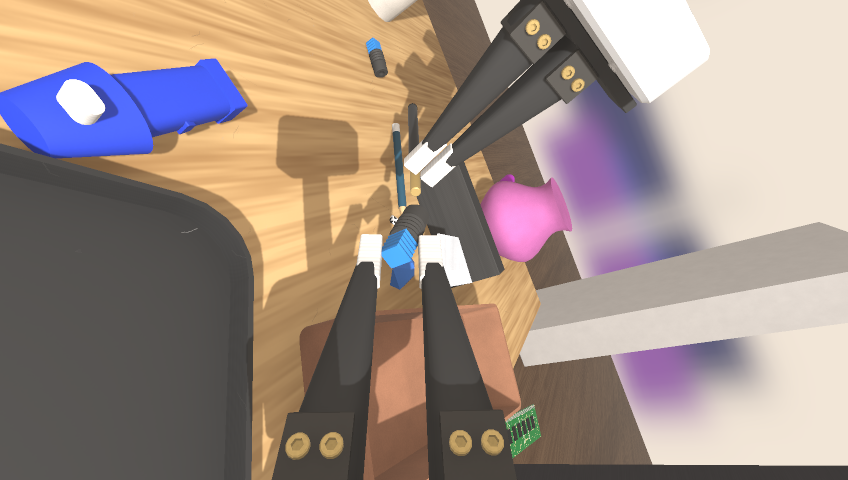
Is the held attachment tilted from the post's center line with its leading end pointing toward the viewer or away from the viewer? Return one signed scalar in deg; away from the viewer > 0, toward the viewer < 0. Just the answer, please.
5
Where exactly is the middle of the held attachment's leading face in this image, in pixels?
x=416, y=215
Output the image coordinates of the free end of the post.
x=415, y=192
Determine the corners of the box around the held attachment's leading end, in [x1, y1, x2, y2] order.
[403, 204, 429, 226]
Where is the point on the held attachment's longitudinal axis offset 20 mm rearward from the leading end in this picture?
x=404, y=237
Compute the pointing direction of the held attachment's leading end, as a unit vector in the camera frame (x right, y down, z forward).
[0.26, -0.57, 0.78]
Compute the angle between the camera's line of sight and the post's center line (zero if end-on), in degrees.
34
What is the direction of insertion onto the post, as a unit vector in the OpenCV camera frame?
[-0.04, -0.66, 0.75]
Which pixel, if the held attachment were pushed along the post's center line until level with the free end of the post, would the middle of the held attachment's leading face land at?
x=415, y=192
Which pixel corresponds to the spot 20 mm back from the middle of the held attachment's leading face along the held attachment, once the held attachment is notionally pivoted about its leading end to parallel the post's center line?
x=417, y=241
